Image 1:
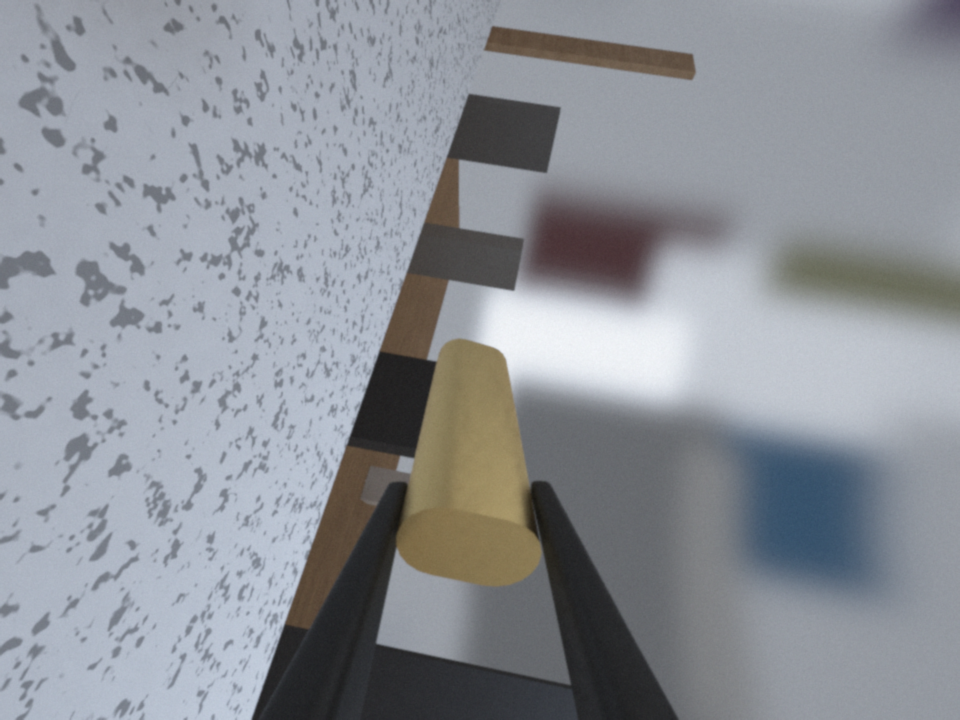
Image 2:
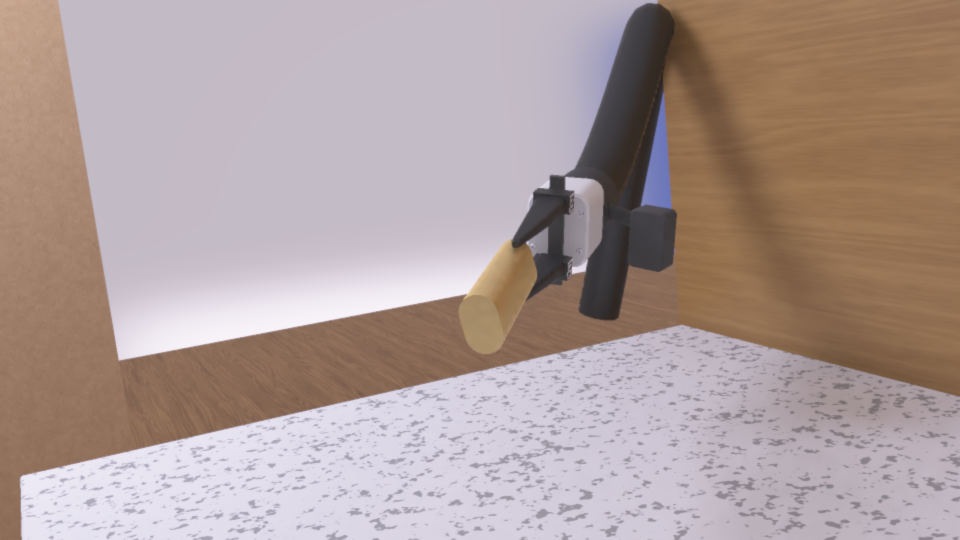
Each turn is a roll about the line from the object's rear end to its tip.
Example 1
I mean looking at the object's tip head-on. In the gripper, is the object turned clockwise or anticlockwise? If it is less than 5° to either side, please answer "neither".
Anticlockwise

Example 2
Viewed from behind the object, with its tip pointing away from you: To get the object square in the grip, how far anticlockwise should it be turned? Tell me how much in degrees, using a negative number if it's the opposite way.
16

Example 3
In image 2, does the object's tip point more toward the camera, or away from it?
Toward
